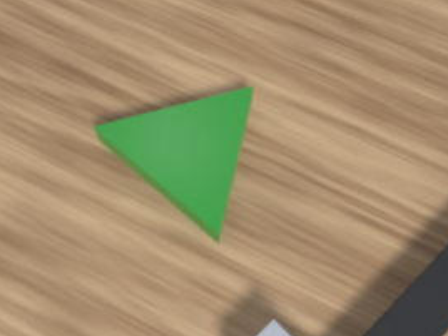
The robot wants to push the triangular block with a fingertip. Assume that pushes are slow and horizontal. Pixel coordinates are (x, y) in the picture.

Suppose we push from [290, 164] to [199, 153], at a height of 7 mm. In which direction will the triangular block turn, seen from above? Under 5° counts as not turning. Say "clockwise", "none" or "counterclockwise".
none
